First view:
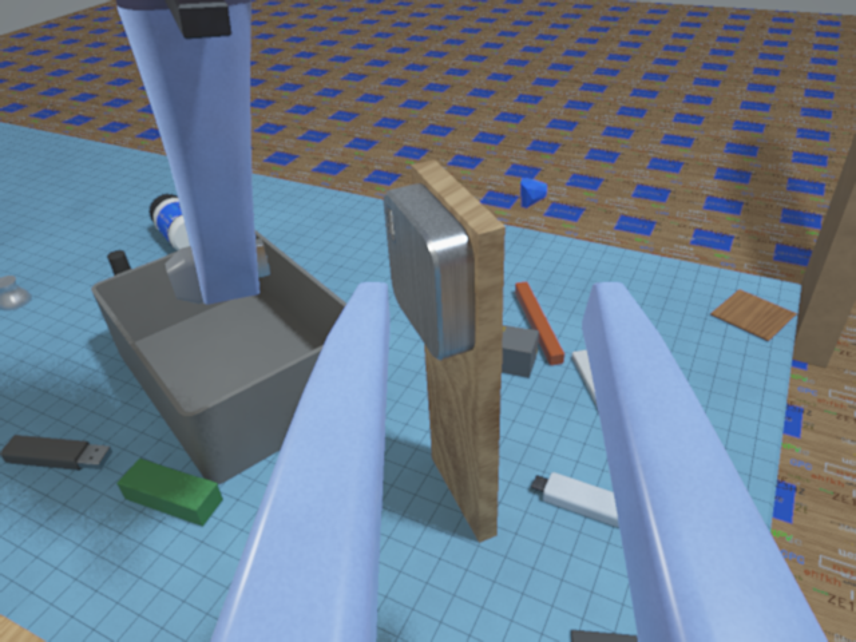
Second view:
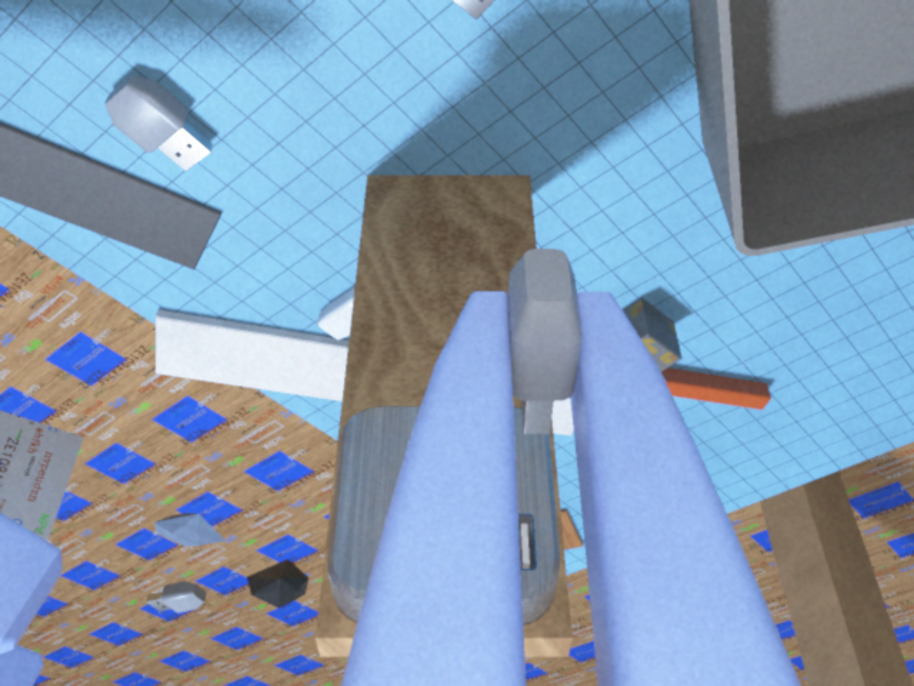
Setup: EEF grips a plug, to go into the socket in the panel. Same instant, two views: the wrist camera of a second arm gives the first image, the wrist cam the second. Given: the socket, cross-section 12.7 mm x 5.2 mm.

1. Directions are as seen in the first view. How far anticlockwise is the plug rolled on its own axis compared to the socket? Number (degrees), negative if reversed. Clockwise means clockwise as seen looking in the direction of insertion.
0.0

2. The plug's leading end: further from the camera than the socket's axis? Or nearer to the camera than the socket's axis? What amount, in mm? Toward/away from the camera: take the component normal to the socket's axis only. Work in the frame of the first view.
further, 0.1 mm

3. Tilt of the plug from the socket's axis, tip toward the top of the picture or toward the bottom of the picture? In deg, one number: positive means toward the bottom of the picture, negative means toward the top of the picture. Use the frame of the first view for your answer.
-0.4

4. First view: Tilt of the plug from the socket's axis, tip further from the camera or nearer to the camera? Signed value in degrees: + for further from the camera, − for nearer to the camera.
-0.1
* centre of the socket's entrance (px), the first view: (390, 224)
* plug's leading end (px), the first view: (266, 256)
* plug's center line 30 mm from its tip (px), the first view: (174, 280)
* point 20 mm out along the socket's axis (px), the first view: (336, 238)
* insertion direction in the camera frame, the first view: [0.92, -0.28, 0.28]
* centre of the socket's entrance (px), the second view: (521, 541)
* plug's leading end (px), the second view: (534, 407)
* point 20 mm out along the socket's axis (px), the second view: (526, 487)
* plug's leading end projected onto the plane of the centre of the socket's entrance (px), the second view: (521, 540)
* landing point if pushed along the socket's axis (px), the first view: (391, 224)

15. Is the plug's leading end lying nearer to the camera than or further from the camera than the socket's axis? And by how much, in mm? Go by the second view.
further, 0.1 mm

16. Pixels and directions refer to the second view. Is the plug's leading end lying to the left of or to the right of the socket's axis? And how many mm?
0.0 mm

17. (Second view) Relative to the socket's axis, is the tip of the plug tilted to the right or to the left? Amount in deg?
right, 0.1°
